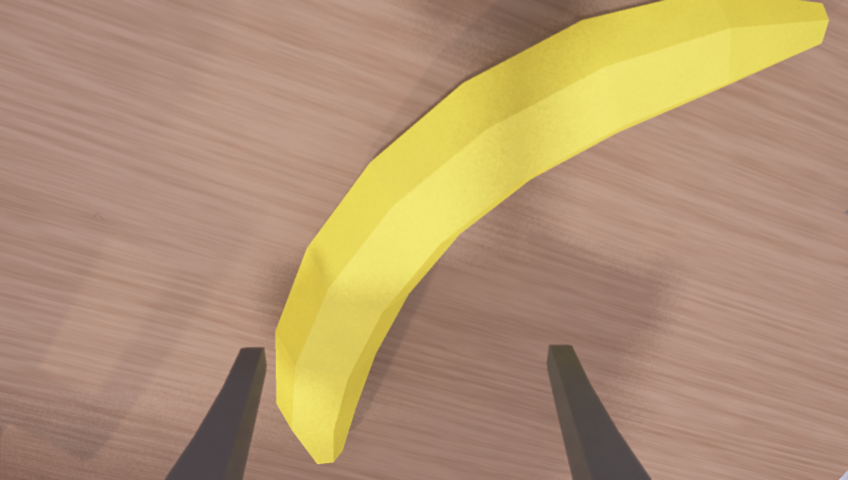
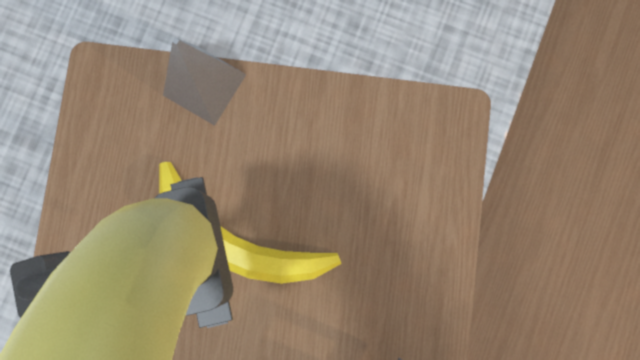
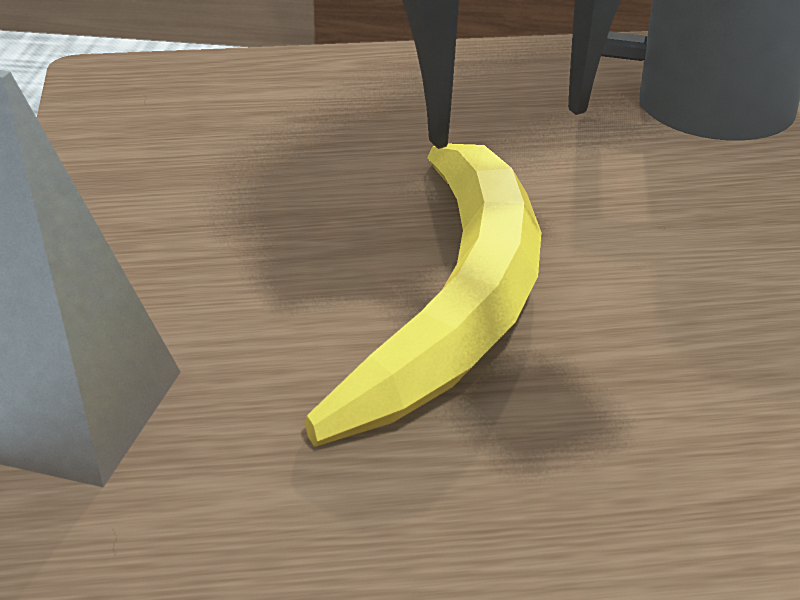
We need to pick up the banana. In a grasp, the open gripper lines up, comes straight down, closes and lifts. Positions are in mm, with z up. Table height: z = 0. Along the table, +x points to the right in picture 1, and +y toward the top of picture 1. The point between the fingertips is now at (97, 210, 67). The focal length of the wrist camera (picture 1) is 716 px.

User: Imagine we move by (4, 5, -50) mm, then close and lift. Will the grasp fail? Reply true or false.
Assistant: true

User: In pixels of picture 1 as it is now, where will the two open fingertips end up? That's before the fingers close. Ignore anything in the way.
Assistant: (317, 202) and (531, 201)
